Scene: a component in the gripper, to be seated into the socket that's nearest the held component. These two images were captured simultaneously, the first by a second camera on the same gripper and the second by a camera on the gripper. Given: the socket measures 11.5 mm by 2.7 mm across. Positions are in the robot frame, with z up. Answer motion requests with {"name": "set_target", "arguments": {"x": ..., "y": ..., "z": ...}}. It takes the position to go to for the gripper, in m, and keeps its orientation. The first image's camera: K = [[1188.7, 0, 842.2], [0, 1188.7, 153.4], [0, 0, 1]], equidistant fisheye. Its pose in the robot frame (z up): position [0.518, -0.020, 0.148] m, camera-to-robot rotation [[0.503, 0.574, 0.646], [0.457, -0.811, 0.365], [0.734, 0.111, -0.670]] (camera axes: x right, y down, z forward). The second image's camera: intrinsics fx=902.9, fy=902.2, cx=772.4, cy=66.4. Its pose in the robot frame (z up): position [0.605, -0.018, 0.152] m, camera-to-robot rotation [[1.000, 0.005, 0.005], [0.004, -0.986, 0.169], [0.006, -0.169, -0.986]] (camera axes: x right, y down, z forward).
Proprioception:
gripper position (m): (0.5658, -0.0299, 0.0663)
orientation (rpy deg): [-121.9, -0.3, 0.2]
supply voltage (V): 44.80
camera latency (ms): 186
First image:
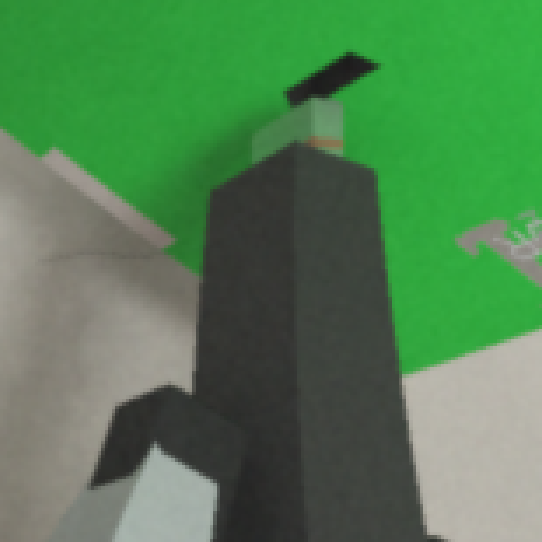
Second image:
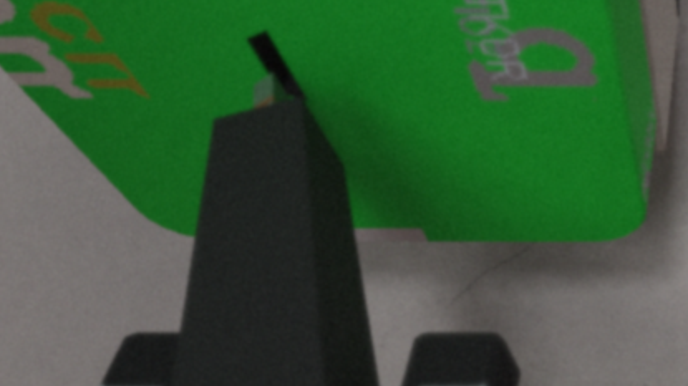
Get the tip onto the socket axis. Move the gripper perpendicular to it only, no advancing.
{"name": "set_target", "arguments": {"x": 0.5657, "y": -0.0280, "z": 0.0693}}

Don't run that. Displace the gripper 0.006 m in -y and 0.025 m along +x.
{"name": "set_target", "arguments": {"x": 0.5908, "y": -0.0359, "z": 0.0663}}
